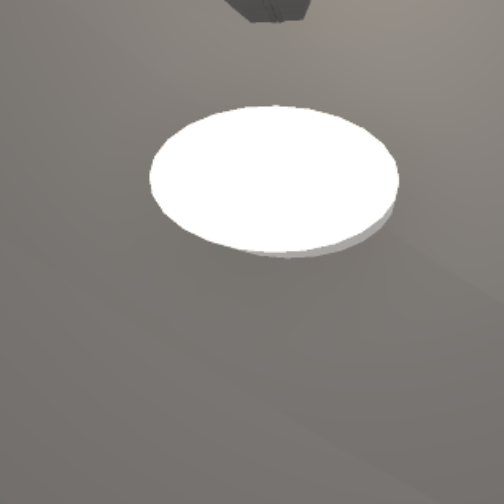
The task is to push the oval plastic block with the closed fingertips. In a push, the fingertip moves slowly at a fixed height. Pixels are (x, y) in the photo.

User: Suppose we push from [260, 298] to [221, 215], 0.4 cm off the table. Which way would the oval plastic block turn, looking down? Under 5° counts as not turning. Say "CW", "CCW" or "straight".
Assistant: CW
